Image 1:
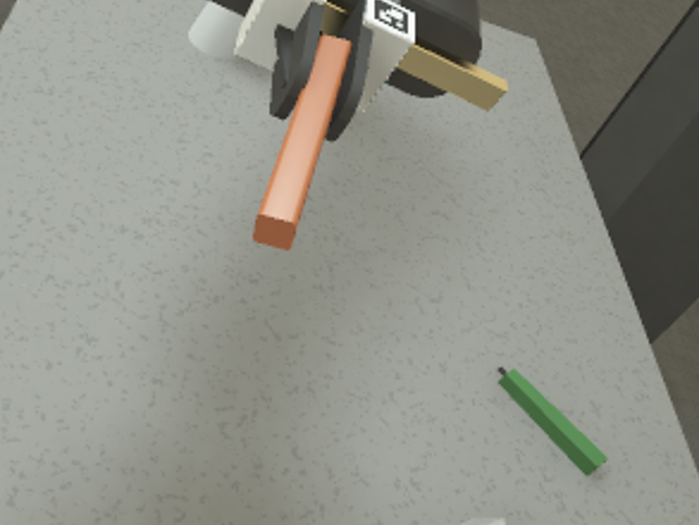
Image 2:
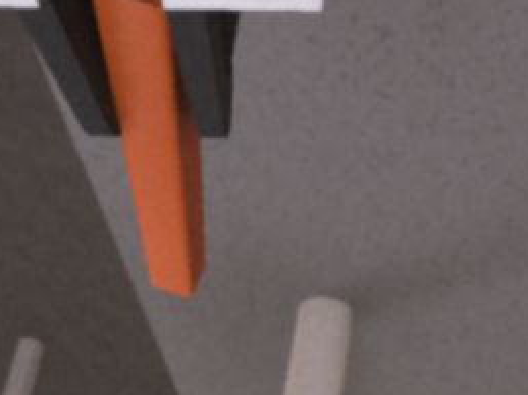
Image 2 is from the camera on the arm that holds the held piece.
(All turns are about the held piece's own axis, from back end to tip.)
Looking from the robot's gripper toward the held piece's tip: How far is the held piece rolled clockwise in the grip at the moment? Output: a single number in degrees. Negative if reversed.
18
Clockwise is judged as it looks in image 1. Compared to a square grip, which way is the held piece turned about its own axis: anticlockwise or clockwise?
anticlockwise
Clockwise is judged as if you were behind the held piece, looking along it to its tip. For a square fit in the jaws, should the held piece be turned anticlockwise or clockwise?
anticlockwise
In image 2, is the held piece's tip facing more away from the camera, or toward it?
away
